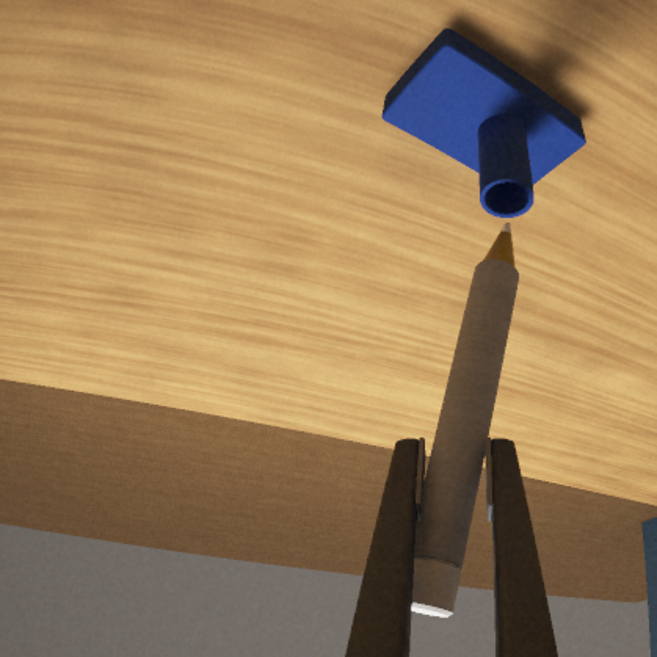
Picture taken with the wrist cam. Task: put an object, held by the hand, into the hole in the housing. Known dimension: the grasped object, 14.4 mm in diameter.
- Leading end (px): (507, 223)
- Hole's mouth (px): (507, 199)
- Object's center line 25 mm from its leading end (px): (496, 278)
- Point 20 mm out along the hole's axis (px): (510, 238)
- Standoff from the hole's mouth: 0.0089 m
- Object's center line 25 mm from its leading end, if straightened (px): (511, 277)
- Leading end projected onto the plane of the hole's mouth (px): (506, 206)
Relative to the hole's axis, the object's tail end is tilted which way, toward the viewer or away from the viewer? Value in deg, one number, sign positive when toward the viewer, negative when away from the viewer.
-1
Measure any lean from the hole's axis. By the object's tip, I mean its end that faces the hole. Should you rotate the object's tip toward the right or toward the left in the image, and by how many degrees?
Toward the left, 11°
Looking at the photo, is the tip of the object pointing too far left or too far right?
It's pointing too far right.
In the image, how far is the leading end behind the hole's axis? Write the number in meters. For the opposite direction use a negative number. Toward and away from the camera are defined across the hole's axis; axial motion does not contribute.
0.0036
